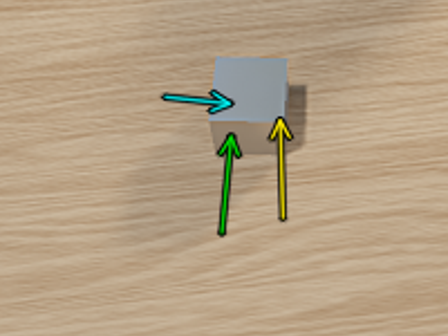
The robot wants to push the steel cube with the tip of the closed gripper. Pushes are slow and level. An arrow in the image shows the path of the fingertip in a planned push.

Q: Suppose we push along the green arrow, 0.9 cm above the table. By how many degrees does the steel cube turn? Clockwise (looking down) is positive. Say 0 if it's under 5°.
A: 11
